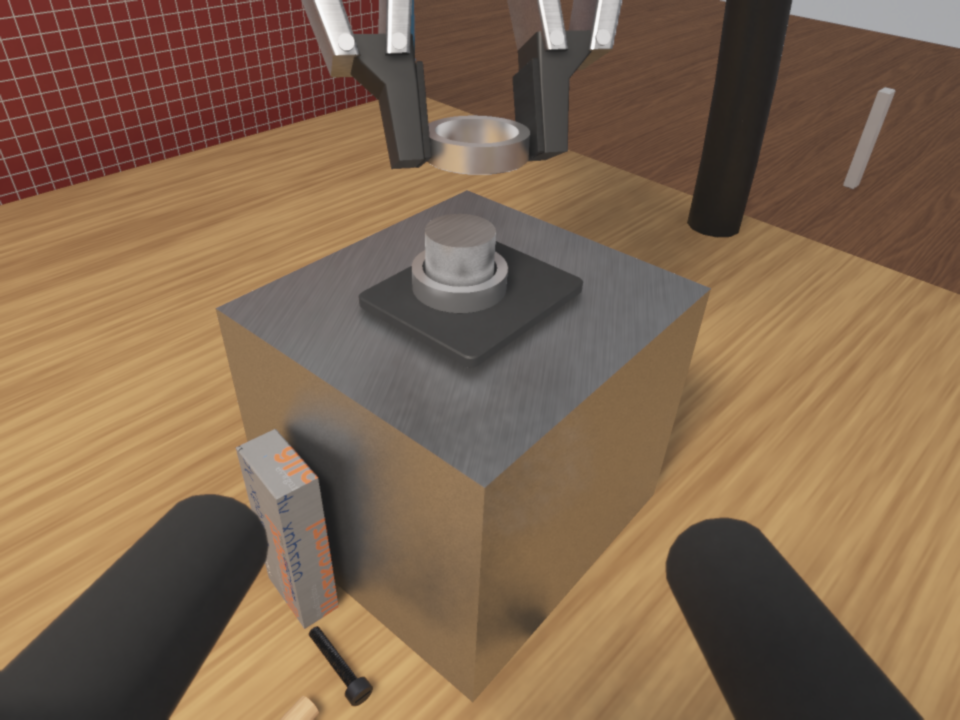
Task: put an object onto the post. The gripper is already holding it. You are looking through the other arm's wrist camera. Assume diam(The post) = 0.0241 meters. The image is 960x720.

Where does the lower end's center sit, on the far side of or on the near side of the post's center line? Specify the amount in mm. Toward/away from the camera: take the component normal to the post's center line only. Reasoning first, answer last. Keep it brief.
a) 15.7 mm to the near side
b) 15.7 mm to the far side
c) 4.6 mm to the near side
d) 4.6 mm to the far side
Lower end at [476, 157], post at [460, 229]
Gap along the axis ≈ 24.0 mm
Pushed straight on, it lands at [474, 223]
Its miss has a component of 6.4 px to the far side
Scale that way ≈ 1.38 px/mm
Offset = 6.4 / 1.38 = 4.6 mm
Final answer: d
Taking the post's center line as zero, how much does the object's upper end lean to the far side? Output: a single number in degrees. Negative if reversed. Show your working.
Lower end at [476, 157]
10 mm back along its center line: [477, 125]
If it were straight, that would be at [477, 126]
The difference has a component of 0.8 px to the far side
At about 1.14 px/mm, that's 0.8 / 1.14 = 0.7 mm
Its upper end leans asin(0.7 / 10) = 4° that way, so its lower end points to the near side
Final answer: 4
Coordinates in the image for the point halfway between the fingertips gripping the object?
[477, 160]
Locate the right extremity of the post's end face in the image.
[495, 230]
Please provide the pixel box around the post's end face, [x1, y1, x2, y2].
[425, 213, 495, 247]
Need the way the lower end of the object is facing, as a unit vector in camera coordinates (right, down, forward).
[-0.02, 0.83, 0.56]
